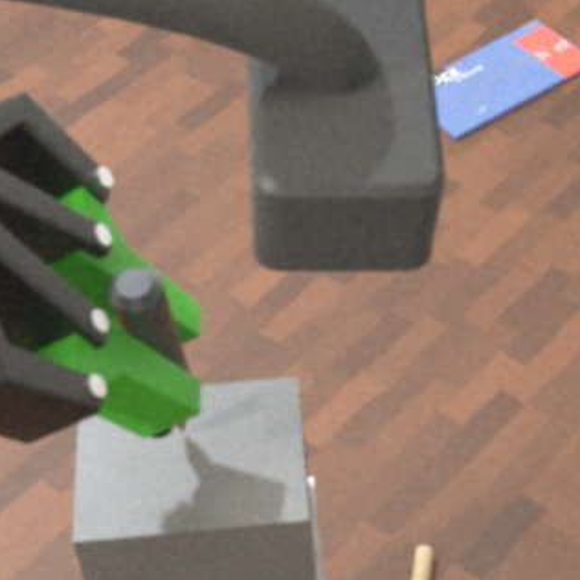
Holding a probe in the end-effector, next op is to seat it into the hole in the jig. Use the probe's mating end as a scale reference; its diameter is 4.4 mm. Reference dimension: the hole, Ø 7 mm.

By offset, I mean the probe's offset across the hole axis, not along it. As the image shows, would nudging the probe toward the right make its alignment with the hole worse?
Yes
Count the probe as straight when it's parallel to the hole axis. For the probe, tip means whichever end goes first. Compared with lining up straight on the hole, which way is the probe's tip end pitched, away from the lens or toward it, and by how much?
Away from the lens, 9°
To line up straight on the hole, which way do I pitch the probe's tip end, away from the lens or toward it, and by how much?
Toward the lens, 9°
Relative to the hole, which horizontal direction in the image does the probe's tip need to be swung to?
Left
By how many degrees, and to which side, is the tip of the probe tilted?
4° to the right
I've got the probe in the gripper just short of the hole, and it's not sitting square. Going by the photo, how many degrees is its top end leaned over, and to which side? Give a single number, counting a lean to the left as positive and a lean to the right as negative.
4°
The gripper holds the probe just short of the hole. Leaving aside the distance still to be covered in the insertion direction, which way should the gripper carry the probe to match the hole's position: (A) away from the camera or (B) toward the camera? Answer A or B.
A
